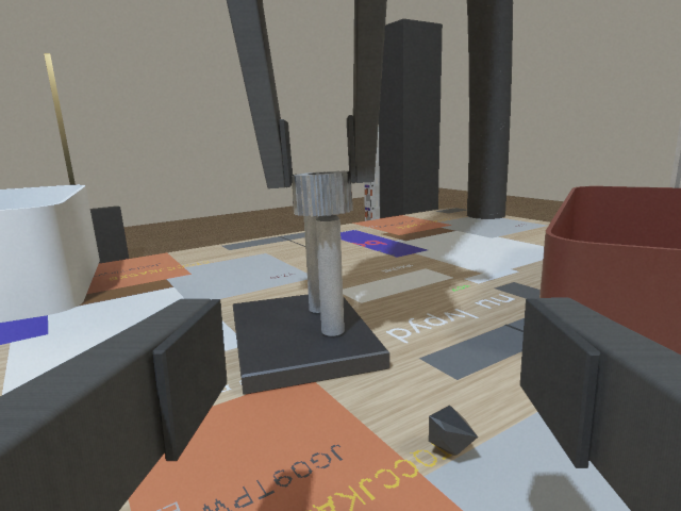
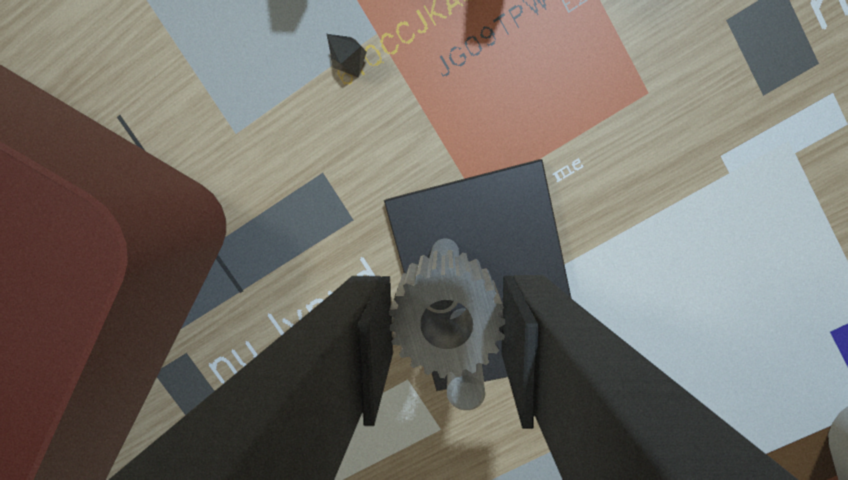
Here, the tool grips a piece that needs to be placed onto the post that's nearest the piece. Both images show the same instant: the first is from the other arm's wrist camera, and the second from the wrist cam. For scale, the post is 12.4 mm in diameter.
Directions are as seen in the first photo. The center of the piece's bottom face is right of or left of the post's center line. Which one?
Left
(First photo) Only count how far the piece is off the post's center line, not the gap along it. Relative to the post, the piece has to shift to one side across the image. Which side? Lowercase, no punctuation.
right
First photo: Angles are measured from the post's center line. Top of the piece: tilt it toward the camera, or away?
Toward
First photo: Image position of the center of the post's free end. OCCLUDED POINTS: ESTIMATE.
[327, 216]
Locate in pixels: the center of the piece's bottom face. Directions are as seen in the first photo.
[323, 211]
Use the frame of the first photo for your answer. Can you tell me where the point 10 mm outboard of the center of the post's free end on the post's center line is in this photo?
[327, 196]
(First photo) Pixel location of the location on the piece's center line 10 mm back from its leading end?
[322, 191]
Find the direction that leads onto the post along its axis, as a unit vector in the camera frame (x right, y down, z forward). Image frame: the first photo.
[0.03, 0.96, 0.27]
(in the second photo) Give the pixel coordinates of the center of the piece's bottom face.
[446, 298]
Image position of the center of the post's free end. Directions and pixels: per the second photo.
[439, 295]
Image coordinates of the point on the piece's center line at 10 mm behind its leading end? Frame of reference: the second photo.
[446, 311]
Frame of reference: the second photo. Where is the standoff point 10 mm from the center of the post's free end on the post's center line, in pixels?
[438, 306]
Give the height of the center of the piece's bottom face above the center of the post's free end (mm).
2.4
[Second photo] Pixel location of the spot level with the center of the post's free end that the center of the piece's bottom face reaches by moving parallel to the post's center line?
[446, 295]
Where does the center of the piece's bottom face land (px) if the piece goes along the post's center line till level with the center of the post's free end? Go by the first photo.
[323, 216]
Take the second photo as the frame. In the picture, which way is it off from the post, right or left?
right
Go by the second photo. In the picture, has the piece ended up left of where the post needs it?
No
